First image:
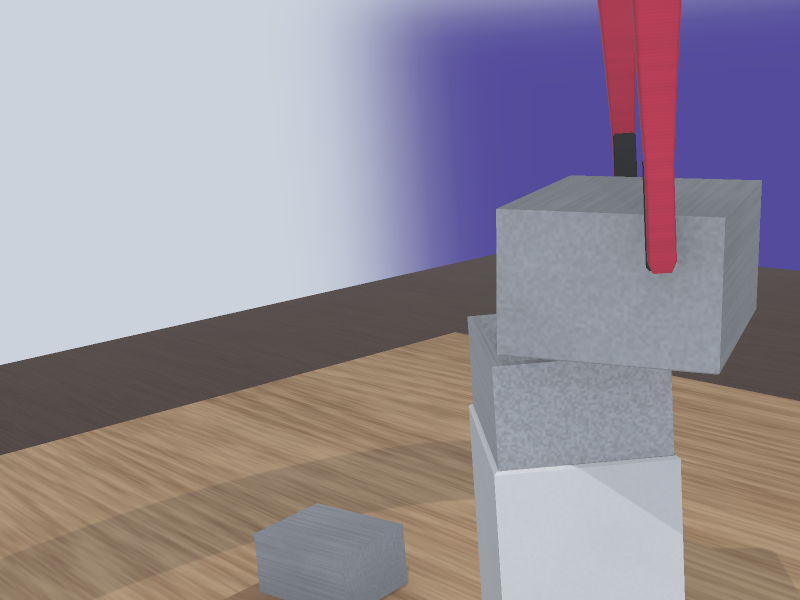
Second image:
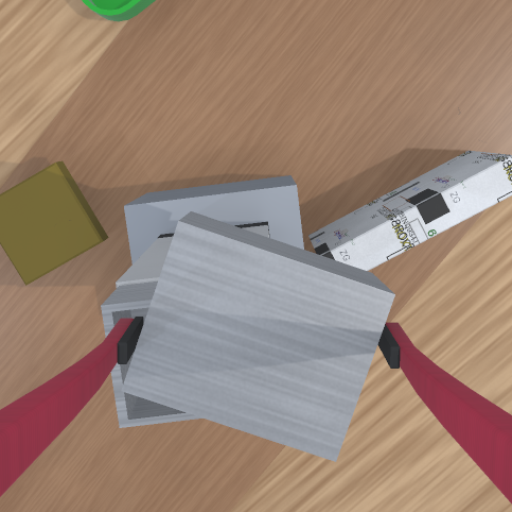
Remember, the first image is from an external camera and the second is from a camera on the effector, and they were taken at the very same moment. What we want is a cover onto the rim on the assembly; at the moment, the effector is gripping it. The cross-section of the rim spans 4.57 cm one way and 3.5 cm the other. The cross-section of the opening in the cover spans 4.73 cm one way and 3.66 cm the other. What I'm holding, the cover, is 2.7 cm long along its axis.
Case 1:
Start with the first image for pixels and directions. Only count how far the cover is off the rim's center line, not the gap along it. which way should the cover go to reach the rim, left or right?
left

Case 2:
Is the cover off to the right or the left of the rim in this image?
The right

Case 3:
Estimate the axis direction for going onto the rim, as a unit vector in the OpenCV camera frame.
[0.08, 0.98, 0.20]

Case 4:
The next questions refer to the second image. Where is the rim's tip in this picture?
(192, 357)

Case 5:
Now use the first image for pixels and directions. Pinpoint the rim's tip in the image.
(560, 332)

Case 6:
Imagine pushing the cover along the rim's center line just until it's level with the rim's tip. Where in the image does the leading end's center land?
(635, 349)

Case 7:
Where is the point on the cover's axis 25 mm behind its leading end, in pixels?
(637, 205)

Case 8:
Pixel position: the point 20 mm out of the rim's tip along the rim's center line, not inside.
(555, 239)

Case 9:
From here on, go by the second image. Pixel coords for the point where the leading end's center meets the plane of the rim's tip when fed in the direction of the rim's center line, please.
(257, 308)

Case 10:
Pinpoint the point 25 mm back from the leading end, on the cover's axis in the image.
(258, 339)

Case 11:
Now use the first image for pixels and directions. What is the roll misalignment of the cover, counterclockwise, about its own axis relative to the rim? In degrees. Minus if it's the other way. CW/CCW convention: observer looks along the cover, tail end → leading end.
-26

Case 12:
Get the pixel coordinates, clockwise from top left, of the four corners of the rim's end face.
(467, 316), (617, 303), (670, 351), (491, 366)

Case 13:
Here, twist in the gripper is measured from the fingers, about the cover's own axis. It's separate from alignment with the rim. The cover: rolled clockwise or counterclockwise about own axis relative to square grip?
clockwise

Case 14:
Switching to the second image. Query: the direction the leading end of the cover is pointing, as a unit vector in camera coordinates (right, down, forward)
[-0.01, -0.05, 1.00]

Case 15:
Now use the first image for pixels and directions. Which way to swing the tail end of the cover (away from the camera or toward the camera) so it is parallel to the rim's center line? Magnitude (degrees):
away, 1 degree

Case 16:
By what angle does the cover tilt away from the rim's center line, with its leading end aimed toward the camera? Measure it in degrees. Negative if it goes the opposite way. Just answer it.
-1

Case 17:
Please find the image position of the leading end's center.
(634, 331)

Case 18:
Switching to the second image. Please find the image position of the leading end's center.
(257, 312)

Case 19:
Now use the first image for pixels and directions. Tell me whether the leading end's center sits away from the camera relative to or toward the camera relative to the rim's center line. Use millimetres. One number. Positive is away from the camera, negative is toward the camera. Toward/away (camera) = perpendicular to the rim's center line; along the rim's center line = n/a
-16.7

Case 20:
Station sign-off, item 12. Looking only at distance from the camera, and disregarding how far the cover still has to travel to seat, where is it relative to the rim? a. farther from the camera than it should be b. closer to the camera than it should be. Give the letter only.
b

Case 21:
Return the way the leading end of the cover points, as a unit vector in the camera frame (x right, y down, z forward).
[0.02, 0.97, 0.22]
